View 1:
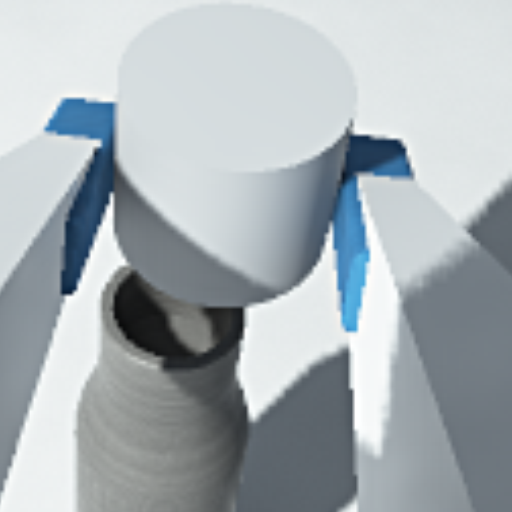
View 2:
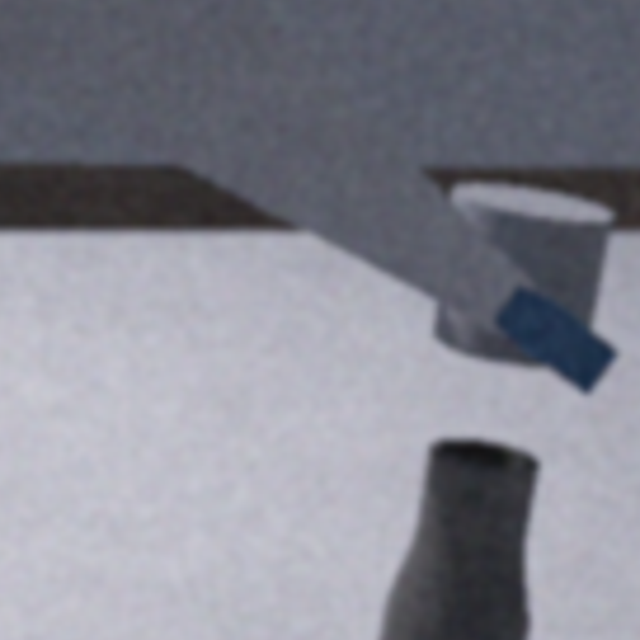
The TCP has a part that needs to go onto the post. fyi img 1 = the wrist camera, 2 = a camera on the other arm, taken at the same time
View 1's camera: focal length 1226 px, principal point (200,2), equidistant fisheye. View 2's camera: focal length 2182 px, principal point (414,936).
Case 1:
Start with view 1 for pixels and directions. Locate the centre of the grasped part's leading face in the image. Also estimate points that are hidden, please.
(220,222)
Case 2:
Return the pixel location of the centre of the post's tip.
(173,307)
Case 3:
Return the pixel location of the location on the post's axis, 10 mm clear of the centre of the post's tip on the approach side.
(178,254)
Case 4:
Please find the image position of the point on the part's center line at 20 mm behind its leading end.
(237,85)
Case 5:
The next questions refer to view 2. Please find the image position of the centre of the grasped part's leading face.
(508,349)
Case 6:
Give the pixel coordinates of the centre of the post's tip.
(484,452)
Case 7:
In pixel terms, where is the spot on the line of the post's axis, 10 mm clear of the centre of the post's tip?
(495,386)
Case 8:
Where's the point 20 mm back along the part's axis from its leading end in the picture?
(533,205)
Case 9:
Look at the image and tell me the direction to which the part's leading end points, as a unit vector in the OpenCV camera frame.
[-0.15, 0.88, 0.45]
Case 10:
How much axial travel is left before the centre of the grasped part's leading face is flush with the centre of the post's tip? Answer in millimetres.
16.4 mm
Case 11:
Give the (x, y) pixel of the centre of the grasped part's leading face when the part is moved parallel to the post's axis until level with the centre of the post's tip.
(489,460)
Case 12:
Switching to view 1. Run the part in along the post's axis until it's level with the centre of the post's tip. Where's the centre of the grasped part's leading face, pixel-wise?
(208,313)
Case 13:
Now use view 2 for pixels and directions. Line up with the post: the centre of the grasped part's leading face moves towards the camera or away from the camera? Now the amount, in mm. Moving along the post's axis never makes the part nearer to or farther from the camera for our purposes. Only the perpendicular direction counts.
Away, 4.0 mm
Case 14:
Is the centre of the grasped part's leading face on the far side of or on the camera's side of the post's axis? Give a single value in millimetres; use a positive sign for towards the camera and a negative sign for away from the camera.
4.0
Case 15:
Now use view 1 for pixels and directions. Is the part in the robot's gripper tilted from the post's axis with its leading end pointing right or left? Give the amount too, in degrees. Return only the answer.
0.0°
